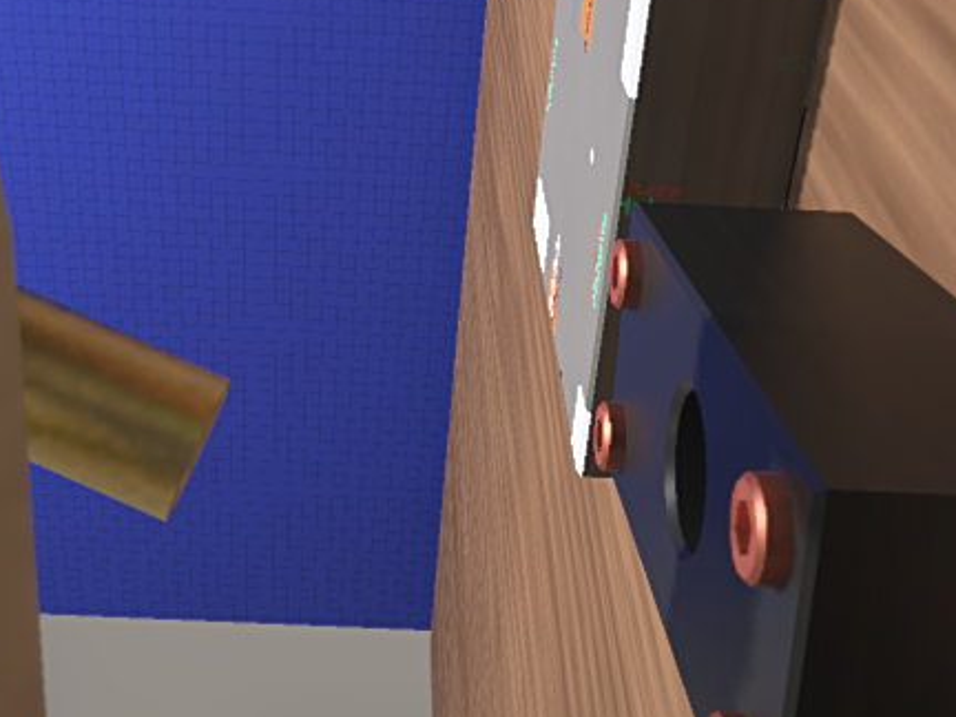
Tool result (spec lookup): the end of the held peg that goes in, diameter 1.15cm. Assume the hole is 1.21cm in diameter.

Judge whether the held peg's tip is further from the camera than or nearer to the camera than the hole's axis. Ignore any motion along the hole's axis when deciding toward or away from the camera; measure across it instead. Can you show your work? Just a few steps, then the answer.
Tip at (198, 449), hole at (684, 470)
Gap along the axis ≈ 36.7 mm
Pushed straight in, it lands at (680, 471)
Its miss has a component of 3.8 px further from the camera
Scale that way ≈ 3.09 px/mm
Offset = 3.8 / 3.09 = 1.2 mm
So: further
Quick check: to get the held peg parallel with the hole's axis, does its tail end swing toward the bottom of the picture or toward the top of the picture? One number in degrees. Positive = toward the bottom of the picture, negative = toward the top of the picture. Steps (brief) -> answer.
Tip at (198, 449)
10 mm back along its center line: (78, 395)
If it were straight, that would be at (66, 443)
The difference has a component of 48.2 px toward the top of the picture
At about 13.48 px/mm, that's 48.2 / 13.48 = 3.6 mm
Its tail end leans asin(3.6 / 10) = 21° that way, so its tip points toward the bottom of the picture
So: 21
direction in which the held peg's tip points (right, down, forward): [0.91, 0.41, 0.01]
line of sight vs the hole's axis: 77°
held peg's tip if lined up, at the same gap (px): (197, 448)
